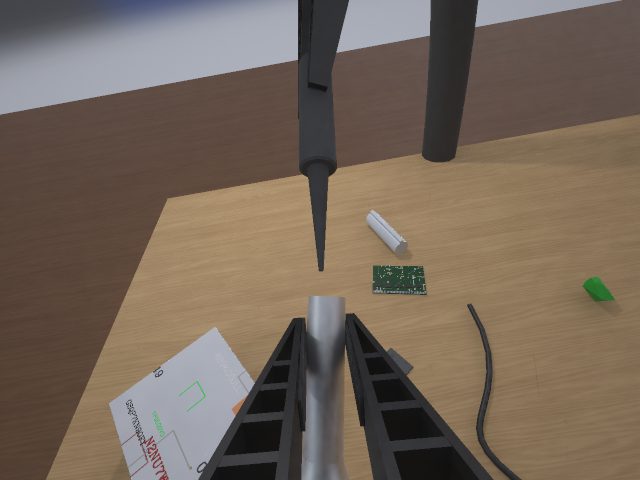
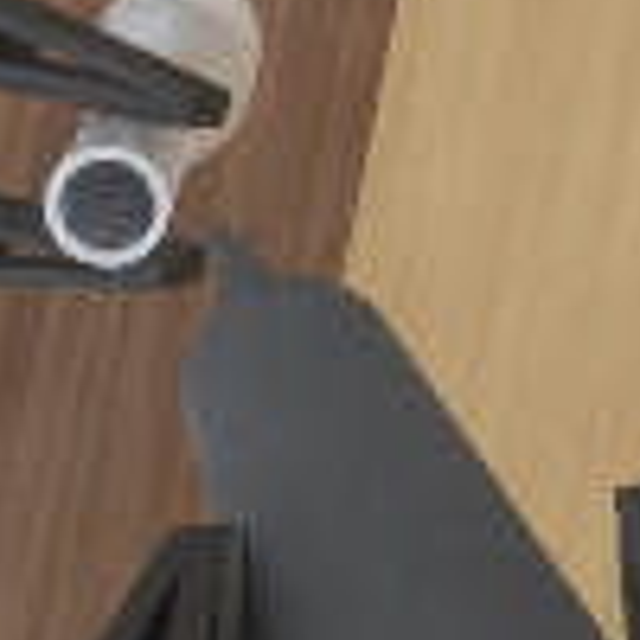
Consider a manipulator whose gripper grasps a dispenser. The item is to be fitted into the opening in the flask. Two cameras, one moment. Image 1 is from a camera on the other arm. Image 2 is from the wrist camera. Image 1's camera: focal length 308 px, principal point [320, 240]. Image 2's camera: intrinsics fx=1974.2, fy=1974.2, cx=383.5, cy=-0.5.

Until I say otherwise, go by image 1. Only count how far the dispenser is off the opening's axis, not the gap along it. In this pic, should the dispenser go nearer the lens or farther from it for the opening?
Nearer
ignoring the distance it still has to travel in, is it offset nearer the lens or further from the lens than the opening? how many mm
further from the lens, 13 mm
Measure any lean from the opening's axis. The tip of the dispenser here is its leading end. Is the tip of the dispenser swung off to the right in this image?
Yes.
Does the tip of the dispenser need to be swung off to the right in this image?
No.
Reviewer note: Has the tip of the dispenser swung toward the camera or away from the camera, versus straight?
The tip has swung 10° toward the camera.
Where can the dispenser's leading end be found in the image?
[321, 270]
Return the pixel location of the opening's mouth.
[326, 297]
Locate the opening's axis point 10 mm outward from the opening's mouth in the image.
[327, 269]
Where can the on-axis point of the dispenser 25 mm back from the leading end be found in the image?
[319, 215]
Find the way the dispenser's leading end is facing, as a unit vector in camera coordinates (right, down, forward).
[0.03, 0.92, -0.38]
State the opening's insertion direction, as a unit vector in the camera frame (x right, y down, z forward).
[-0.03, 0.98, -0.21]
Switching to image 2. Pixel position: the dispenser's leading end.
[219, 230]
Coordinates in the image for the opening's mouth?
[107, 206]
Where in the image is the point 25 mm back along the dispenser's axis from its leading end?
[251, 297]
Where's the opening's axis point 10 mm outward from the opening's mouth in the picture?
[95, 231]
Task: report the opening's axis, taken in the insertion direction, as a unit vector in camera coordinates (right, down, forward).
[-0.02, -0.16, 0.99]
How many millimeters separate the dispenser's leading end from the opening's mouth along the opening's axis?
11 mm
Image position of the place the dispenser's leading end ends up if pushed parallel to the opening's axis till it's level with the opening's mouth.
[225, 203]
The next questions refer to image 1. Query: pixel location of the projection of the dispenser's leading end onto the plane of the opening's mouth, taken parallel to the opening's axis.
[320, 297]
